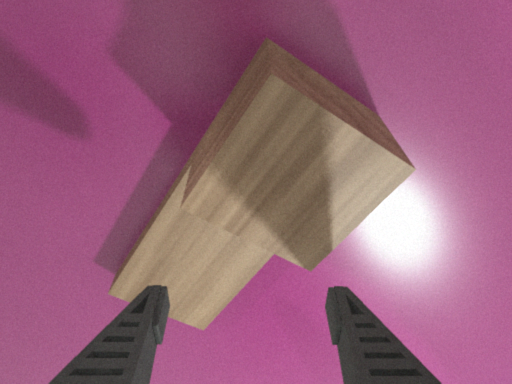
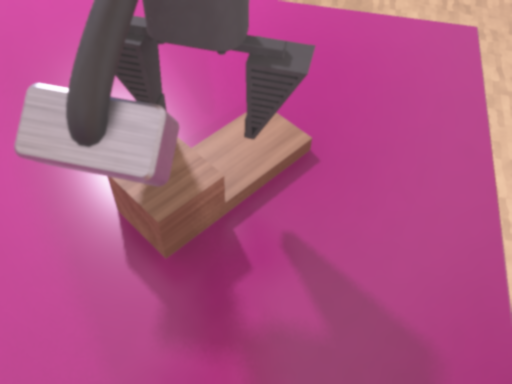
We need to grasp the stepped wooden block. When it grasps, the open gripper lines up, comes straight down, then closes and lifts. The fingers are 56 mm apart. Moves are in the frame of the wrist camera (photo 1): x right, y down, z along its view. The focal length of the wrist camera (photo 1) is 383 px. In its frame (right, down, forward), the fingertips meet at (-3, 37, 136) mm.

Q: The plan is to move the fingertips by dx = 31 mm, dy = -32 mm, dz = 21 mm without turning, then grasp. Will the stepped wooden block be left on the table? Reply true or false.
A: true
